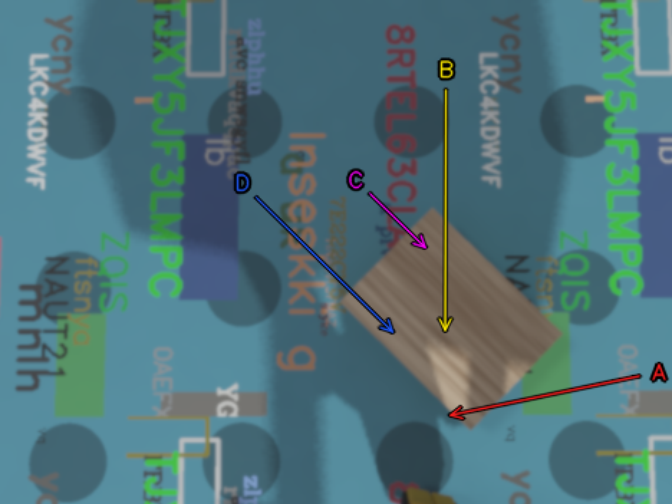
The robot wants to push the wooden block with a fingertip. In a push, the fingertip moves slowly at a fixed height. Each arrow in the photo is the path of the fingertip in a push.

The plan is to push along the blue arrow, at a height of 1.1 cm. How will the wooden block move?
It slides, and turns counterclockwise by about 30° (seen from above).
